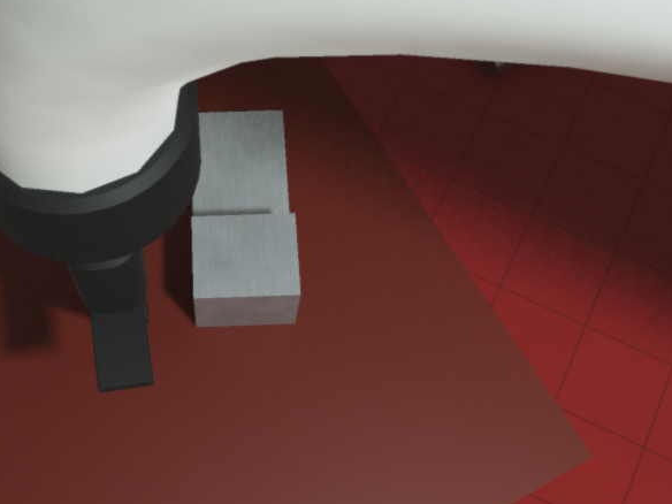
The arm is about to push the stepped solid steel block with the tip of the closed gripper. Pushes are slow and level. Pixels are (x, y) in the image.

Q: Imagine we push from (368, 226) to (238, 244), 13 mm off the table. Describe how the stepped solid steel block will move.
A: It slides along with almost no turn.
